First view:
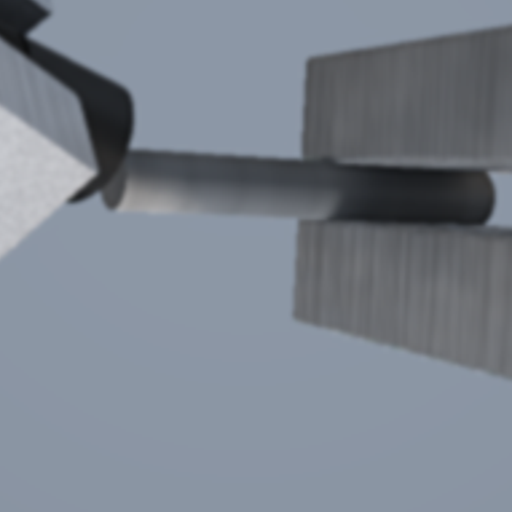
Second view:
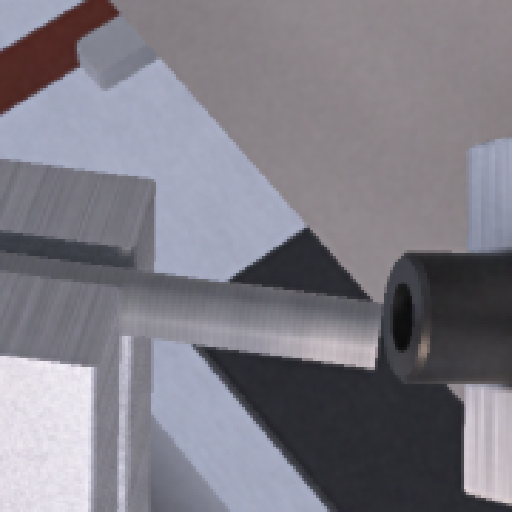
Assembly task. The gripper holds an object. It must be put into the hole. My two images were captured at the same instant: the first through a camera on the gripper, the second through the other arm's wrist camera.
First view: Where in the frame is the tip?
(112,178)
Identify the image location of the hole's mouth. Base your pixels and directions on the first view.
(97,145)
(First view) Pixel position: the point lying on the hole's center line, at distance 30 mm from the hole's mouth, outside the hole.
(415,299)
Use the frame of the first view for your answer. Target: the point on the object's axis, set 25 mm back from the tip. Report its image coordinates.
(429,195)
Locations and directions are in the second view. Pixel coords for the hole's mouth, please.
(402,317)
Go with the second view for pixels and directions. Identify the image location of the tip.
(379,335)
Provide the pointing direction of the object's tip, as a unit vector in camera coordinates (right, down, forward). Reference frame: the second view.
[0.99, 0.13, -0.01]
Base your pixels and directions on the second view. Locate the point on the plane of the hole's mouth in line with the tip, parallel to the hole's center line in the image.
(407,336)
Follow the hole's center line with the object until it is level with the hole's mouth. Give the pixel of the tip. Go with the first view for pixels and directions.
(90,168)
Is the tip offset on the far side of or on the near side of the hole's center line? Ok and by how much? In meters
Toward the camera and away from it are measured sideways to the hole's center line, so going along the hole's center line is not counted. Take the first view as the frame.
0.000 m
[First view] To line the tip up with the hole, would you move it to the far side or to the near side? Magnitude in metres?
0.000 m
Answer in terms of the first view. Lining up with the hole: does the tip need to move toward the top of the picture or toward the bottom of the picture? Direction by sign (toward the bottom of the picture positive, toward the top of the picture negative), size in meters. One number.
-0.002
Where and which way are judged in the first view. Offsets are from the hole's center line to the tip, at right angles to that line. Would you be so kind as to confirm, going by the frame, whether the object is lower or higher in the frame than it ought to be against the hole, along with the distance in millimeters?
Lower, 2 mm
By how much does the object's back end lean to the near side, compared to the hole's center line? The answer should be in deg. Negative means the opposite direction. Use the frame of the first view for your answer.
4
